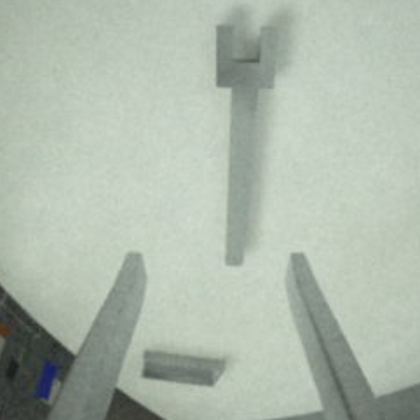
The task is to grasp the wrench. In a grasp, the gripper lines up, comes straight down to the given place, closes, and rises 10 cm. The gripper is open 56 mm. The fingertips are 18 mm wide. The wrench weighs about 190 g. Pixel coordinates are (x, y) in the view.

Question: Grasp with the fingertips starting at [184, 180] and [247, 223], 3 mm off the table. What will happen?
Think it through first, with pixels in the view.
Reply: Way in: a finger hits the wrench at [246, 229].
Answer: A finger hits the wrench on the way in.
